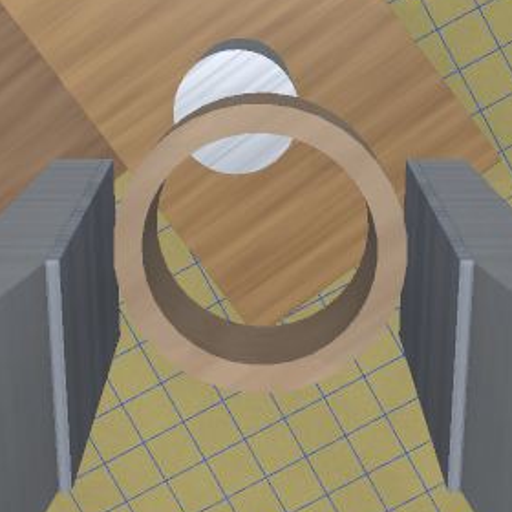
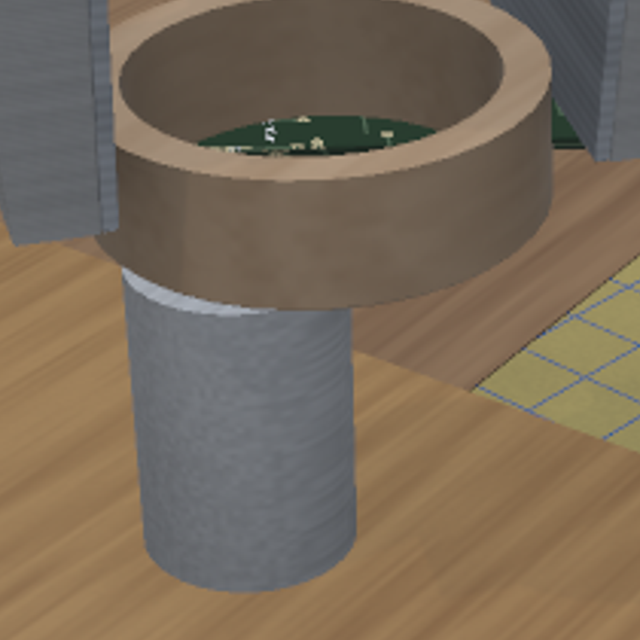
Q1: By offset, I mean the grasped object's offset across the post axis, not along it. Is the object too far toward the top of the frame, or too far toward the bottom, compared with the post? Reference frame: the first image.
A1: Too far toward the bottom

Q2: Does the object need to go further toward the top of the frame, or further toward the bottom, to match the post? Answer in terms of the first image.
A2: Further toward the top

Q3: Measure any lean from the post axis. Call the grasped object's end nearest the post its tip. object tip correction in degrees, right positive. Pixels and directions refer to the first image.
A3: -2.1

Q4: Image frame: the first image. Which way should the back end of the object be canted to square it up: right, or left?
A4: It should be canted right.

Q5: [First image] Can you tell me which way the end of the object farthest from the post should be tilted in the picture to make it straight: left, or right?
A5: Right

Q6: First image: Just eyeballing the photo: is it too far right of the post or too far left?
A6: It's too far right.
